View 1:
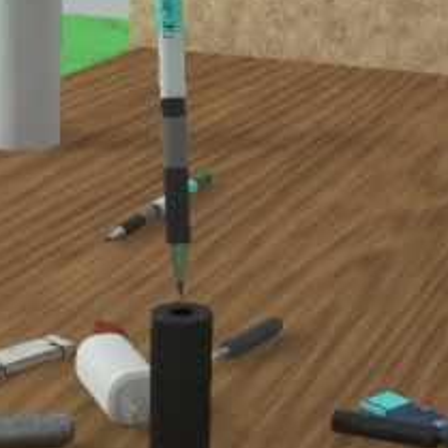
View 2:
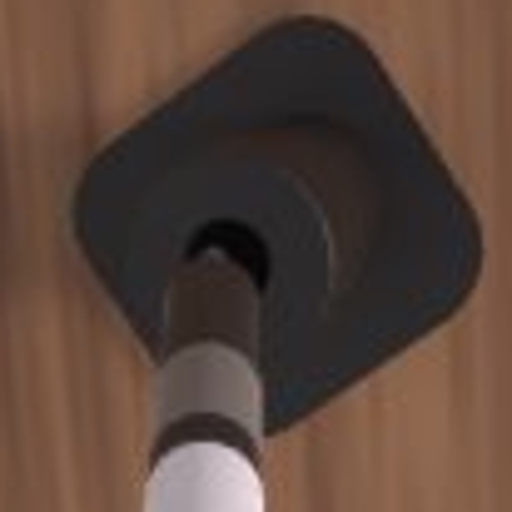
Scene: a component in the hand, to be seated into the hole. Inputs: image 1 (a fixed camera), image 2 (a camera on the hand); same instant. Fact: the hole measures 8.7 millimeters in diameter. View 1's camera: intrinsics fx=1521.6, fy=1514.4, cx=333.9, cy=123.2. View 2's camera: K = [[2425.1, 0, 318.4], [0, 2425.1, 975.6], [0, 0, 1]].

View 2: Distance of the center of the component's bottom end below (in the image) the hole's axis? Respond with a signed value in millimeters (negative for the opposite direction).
-2.0
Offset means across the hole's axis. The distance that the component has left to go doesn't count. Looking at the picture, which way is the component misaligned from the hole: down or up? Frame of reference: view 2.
Up
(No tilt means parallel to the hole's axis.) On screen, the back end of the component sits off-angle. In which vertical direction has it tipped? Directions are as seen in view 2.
Down
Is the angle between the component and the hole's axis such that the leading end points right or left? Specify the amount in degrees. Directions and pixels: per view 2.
8 degrees left
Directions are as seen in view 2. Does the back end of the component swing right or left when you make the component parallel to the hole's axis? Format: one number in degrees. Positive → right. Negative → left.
-8
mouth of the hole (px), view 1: [182, 311]
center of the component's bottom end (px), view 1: [180, 295]
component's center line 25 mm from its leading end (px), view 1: [177, 221]
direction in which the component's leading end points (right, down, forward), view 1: [0.03, 1.00, 0.03]
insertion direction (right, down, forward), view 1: [-0.04, 0.97, 0.22]
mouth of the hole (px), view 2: [226, 265]
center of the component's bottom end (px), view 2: [213, 250]
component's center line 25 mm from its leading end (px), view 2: [210, 326]
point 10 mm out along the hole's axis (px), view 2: [211, 276]
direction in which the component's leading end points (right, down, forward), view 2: [-0.03, -0.52, 0.85]
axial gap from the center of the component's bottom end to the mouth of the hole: 6.7 mm
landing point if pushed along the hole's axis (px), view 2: [223, 243]
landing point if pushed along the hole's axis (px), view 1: [180, 313]
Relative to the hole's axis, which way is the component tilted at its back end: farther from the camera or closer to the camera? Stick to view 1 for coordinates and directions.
farther
